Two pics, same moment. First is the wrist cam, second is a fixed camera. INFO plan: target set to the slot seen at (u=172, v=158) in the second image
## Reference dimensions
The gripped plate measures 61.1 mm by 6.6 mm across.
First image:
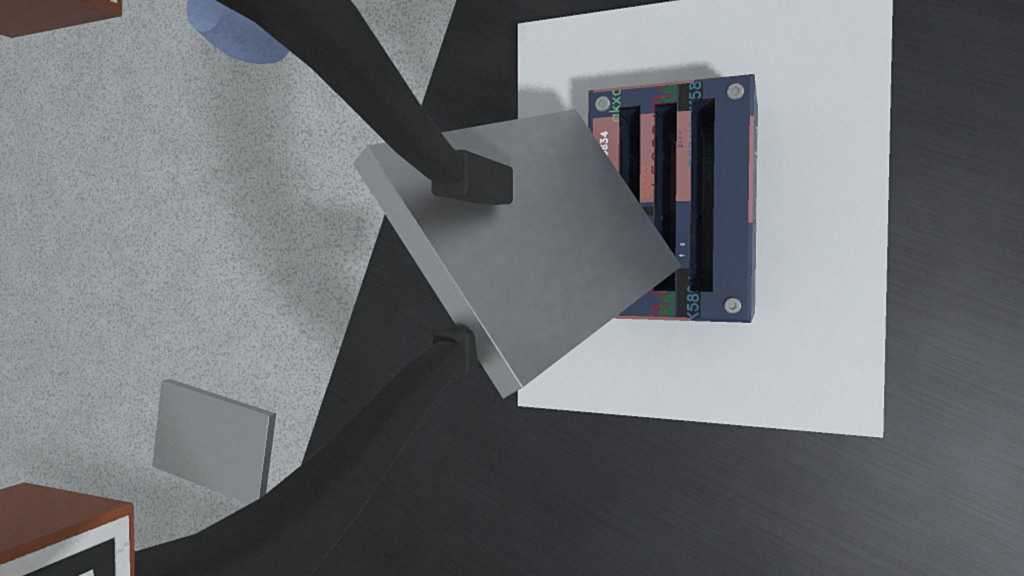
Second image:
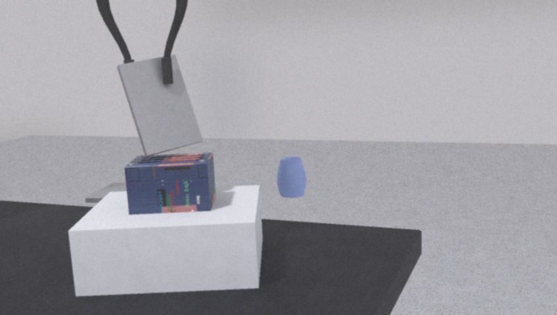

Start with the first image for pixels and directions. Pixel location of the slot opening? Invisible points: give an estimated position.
(664, 197)
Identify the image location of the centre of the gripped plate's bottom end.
(620, 192)
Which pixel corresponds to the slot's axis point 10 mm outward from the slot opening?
(659, 194)
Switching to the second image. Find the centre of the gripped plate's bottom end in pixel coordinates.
(174, 148)
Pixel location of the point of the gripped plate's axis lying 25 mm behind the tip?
(167, 125)
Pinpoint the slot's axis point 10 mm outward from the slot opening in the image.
(171, 148)
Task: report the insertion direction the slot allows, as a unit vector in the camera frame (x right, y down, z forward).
[0.05, 0.98, 0.19]
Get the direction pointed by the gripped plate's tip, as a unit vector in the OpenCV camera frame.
[0.31, 0.95, -0.05]
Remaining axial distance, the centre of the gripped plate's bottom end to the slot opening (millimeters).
8 mm
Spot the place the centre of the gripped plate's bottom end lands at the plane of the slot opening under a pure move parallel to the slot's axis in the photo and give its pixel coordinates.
(175, 156)
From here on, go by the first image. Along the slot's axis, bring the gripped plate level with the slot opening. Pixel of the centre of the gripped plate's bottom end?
(625, 194)
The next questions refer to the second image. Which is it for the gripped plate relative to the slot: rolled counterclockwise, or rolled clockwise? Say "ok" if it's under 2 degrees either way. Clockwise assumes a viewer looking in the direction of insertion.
counterclockwise
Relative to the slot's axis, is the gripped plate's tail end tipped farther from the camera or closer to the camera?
farther
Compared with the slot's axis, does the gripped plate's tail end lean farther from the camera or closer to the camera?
farther
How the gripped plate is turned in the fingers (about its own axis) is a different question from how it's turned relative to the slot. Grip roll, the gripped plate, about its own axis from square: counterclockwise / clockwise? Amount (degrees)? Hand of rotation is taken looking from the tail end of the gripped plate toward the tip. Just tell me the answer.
30.2 degrees counterclockwise
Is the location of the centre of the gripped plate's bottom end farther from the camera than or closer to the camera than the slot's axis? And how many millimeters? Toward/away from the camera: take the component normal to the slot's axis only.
12 mm farther
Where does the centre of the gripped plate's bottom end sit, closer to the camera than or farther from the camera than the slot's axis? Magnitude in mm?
12 mm farther
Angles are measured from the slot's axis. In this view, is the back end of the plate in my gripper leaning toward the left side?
Yes
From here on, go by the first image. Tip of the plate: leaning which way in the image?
Right
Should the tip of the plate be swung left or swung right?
It should be swung left.
